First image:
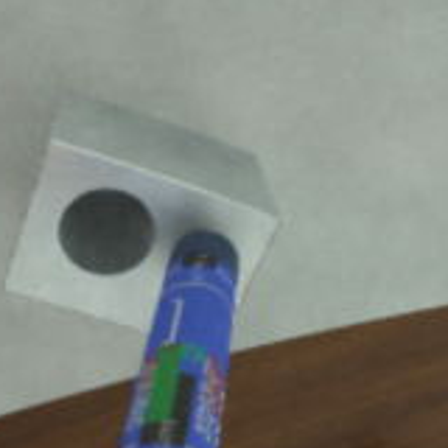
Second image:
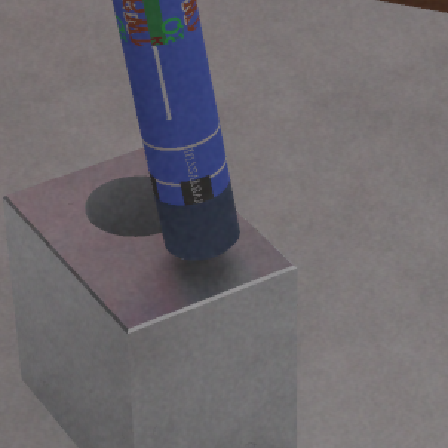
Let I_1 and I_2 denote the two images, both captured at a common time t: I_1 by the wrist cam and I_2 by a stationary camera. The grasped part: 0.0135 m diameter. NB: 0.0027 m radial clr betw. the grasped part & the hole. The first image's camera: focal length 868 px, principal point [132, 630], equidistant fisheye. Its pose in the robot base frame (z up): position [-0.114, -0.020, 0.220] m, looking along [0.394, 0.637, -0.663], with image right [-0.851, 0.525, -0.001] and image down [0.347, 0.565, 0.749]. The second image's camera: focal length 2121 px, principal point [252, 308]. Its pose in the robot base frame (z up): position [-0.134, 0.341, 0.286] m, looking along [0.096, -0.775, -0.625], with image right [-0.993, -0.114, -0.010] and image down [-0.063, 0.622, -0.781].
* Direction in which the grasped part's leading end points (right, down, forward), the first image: [0.15, -0.77, 0.62]
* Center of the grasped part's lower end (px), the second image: [203, 241]
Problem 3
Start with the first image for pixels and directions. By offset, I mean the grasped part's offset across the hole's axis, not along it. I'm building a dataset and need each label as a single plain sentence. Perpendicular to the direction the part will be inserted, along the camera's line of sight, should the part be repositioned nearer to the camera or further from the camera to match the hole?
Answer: It should be repositioned nearer to the camera.
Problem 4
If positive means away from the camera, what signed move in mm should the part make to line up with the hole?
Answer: -5.4 mm
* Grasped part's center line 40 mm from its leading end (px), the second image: [162, 41]
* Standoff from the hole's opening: 0.30 cm
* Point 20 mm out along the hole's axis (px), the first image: [103, 275]
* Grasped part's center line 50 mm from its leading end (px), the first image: [176, 405]
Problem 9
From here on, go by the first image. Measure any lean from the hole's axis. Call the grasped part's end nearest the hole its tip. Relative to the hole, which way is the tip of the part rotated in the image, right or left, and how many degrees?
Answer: Right, 9 degrees
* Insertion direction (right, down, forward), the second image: [0.01, 0.78, 0.62]
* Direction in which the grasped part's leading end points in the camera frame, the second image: [0.15, 0.81, 0.57]
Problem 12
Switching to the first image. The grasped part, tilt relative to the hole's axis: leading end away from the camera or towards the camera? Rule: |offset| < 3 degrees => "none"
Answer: none
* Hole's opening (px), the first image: [106, 232]
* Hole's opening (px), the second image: [136, 205]
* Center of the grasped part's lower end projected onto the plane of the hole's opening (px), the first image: [204, 252]
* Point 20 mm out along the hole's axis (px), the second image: [131, 113]
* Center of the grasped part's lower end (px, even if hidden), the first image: [205, 258]
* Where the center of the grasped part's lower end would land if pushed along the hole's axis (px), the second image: [203, 255]
